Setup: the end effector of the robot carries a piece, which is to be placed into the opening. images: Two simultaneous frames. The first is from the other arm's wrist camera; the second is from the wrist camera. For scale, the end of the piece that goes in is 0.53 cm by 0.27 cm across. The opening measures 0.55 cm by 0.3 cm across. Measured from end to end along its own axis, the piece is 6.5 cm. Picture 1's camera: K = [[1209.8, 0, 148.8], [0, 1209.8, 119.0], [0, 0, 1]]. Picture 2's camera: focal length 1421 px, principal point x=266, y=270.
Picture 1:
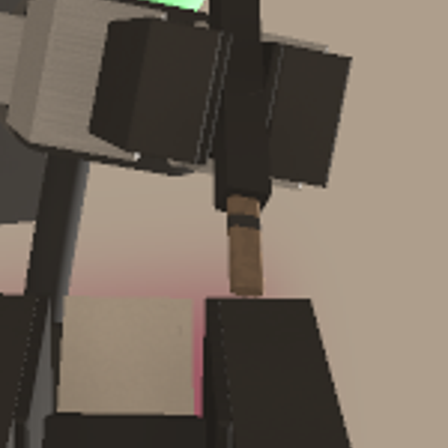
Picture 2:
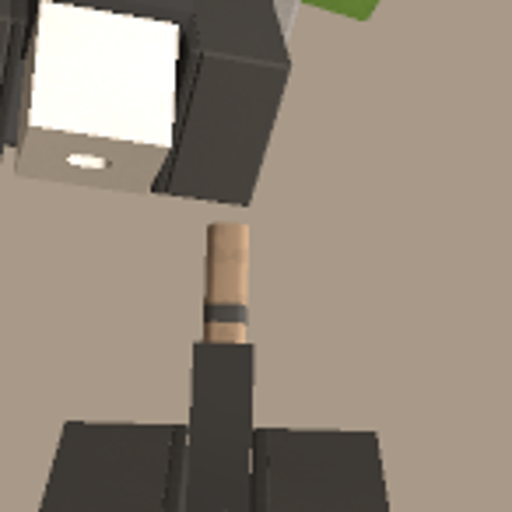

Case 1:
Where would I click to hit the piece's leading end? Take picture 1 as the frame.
x=247, y=292
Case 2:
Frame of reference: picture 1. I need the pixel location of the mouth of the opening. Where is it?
x=128, y=324
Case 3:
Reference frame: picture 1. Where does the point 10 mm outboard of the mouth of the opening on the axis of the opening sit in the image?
x=130, y=265
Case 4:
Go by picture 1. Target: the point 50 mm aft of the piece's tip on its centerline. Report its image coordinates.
x=235, y=47
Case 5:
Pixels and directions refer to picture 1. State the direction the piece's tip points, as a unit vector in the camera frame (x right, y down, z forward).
[-0.01, 0.77, -0.64]
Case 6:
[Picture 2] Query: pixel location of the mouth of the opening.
x=90, y=161
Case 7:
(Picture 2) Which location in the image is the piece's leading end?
x=228, y=227
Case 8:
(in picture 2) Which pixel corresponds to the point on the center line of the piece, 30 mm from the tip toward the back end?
x=219, y=460
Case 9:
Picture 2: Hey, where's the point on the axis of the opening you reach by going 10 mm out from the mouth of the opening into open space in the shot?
x=84, y=234
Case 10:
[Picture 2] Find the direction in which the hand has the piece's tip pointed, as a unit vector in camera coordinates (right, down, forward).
[0.02, -0.92, 0.38]
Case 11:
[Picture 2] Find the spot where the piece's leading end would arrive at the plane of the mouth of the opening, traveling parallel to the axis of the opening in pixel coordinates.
x=230, y=171
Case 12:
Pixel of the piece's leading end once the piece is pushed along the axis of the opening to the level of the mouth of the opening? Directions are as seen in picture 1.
x=249, y=338
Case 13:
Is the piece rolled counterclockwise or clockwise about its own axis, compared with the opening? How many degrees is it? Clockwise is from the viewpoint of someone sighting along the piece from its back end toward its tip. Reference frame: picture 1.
Hard to tell from this view: probably between 9° clockwise and 28° counterclockwise. A closer look or another angle would help.
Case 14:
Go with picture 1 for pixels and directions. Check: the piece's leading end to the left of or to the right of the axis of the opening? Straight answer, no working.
Right
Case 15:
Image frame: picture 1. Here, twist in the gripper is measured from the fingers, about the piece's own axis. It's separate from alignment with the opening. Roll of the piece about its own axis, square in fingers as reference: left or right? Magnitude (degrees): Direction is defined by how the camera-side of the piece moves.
Unclear from this view: probably between 21° left and 16° right. I'd look again from closer, or from another side.
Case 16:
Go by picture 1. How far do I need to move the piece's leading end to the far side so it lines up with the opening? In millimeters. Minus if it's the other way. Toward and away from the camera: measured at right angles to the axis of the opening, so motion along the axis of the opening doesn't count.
-4
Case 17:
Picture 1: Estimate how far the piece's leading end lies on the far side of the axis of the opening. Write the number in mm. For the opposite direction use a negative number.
4
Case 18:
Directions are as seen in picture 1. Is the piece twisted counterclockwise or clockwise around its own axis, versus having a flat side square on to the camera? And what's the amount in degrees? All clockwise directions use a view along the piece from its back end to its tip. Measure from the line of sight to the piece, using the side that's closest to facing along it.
Hard to tell from this view: somewhere between 11° clockwise and 27° counterclockwise. I'd look again from closer, or from another side.
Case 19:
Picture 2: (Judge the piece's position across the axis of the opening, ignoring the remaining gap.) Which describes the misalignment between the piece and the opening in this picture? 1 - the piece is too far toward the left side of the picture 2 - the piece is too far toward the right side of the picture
2
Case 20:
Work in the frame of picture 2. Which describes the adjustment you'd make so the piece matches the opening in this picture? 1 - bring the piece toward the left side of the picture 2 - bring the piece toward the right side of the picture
1
